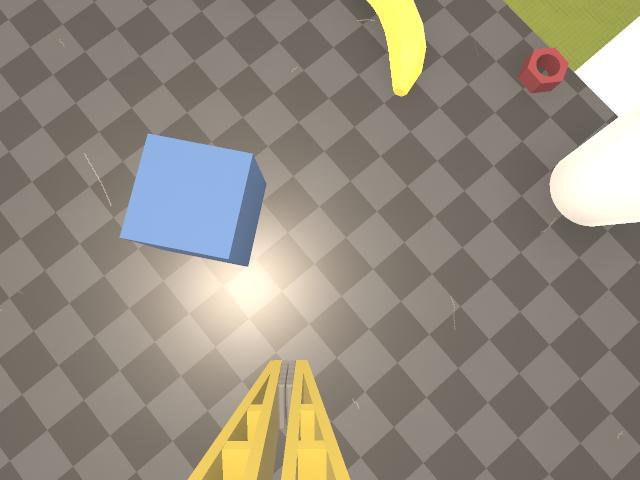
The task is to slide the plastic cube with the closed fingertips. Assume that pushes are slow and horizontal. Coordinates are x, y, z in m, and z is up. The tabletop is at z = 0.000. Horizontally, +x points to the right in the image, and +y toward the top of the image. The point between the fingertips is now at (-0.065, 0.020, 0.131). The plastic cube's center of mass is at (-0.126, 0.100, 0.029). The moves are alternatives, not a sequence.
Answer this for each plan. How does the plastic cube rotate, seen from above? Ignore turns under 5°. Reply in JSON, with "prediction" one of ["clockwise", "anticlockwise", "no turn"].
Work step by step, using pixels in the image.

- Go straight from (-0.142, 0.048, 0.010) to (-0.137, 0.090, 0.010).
Center of mass: (203, 207)
Path: (183, 293) to (193, 228)
Looking along the push, its line passes 0.010 m left of the center of mass.
Pushing on the left turns it clockwise.
Answer: {"prediction": "clockwise"}

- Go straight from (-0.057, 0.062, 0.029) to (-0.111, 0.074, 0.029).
Center of mass: (203, 207)
Path: (314, 268) to (226, 249)
Looking along the push, its line passes 0.022 m left of the center of mass.
Pushing on the left turns it clockwise.
Answer: {"prediction": "clockwise"}

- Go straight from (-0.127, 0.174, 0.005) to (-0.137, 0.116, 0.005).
Center of mass: (203, 207)
Path: (214, 111) to (198, 190)
Looking along the push, its line passes 0.014 m right of the center of mass.
Pushing on the right turns it counterclockwise.
Answer: {"prediction": "anticlockwise"}

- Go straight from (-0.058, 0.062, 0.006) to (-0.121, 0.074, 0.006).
Center of mass: (203, 207)
Path: (312, 271) to (218, 253)
Looking along the push, its line passes 0.025 m left of the center of mass.
Pushing on the left turns it clockwise.
Answer: {"prediction": "clockwise"}

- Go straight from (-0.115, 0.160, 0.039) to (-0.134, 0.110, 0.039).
Center of mass: (203, 207)
Path: (220, 106) to (183, 186)
Looking along the push, its line passes 0.012 m right of the center of mass.
Pushing on the right turns it counterclockwise.
Answer: {"prediction": "anticlockwise"}
